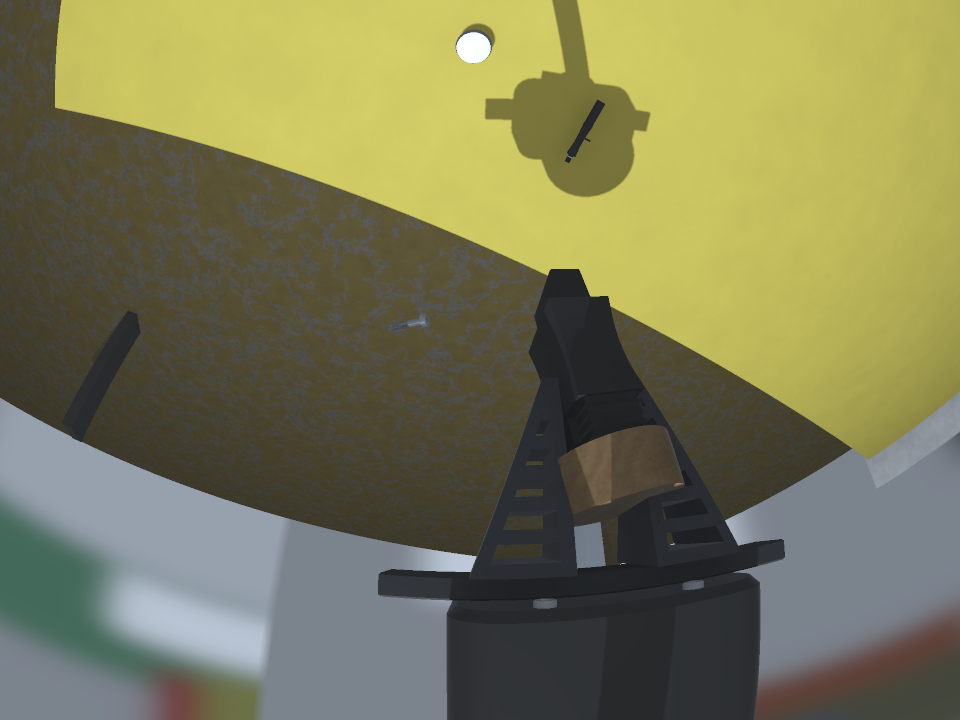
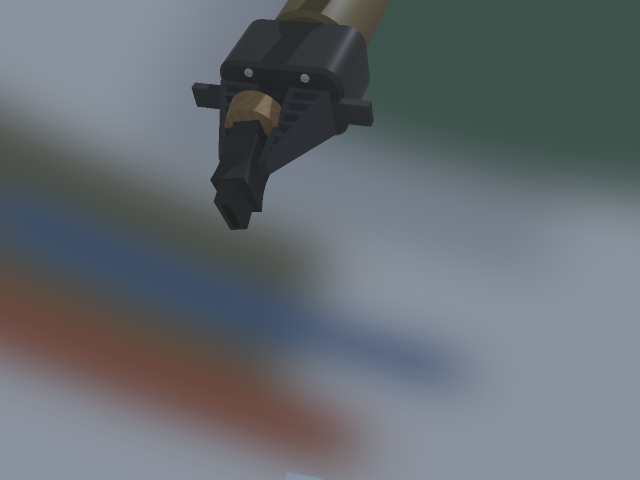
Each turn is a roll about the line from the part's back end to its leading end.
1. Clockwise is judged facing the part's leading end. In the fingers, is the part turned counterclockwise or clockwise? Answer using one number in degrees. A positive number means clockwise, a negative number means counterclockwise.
-6

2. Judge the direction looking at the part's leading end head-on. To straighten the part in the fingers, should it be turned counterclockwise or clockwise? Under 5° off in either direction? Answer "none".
clockwise

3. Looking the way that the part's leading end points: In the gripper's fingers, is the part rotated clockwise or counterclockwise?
clockwise

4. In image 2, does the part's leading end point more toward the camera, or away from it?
toward

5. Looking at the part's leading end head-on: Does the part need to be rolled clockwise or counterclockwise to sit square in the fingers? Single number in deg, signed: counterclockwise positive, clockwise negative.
-6
